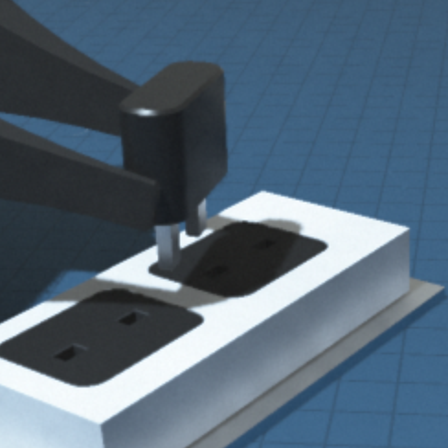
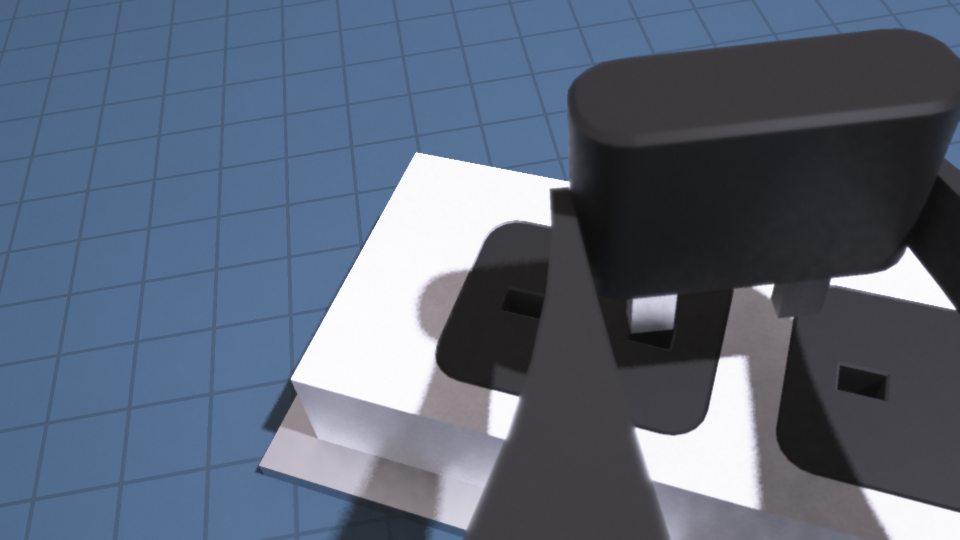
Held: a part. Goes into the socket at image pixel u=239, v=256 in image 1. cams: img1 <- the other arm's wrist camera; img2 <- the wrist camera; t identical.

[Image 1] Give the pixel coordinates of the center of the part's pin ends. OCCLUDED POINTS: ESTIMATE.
(183, 249)

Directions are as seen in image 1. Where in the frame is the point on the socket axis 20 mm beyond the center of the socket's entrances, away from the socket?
(234, 189)

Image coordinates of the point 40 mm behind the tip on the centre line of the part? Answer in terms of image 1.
(174, 100)

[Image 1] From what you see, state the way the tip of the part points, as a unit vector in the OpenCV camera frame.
[-0.03, 0.85, 0.53]

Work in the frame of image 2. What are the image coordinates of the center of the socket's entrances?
(586, 317)

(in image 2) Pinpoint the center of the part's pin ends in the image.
(721, 315)

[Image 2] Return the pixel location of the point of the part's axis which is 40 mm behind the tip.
(760, 107)

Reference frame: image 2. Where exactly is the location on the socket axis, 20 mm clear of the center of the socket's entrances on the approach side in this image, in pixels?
(588, 239)

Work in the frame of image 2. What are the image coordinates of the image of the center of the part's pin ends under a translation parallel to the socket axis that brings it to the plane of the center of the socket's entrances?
(712, 352)

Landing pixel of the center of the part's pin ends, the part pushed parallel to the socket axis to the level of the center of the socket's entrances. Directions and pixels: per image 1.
(187, 283)

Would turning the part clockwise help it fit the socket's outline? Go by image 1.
Yes.

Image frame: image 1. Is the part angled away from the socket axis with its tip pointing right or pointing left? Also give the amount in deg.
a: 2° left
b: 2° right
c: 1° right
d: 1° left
a

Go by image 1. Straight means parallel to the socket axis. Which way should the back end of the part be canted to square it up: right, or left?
It should be canted left.

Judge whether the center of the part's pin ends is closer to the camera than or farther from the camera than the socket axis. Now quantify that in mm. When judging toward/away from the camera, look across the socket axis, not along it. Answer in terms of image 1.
Closer, 15.0 mm

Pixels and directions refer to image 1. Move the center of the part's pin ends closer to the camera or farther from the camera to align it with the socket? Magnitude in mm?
Farther, 15.0 mm

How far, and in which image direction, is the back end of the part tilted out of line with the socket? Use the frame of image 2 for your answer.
2° to the left

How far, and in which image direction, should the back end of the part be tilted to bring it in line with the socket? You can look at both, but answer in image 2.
2° to the right
